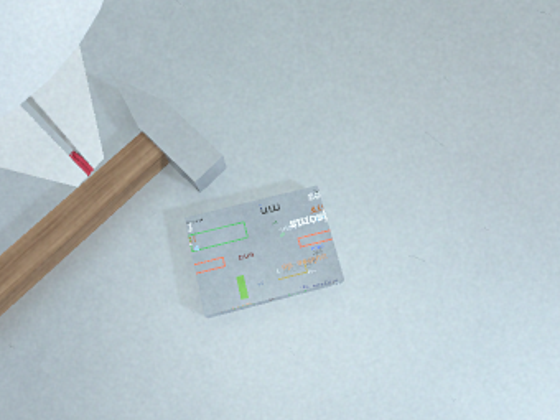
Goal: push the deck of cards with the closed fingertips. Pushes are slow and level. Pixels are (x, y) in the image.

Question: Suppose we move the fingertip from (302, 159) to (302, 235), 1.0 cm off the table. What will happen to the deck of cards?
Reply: It slides, and turns clockwise by about 30° (seen from above).
